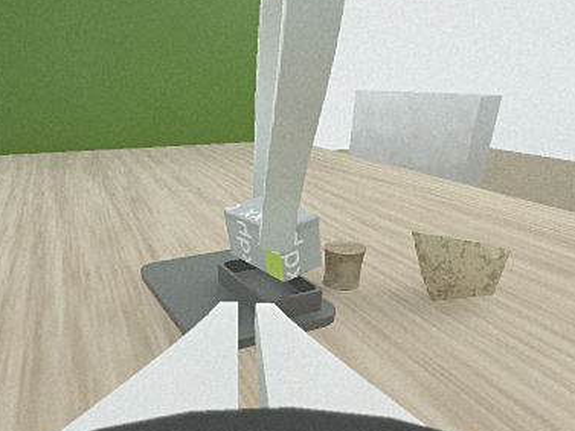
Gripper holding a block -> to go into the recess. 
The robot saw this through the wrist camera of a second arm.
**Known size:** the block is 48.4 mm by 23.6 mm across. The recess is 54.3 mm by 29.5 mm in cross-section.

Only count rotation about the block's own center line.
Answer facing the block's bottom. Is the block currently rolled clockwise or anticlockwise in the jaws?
Clockwise

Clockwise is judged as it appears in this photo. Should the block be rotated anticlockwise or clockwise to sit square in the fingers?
Clockwise

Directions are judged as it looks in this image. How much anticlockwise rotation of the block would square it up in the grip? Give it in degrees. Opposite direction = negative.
-29

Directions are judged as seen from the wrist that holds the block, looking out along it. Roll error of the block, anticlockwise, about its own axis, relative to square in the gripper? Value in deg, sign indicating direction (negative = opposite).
29
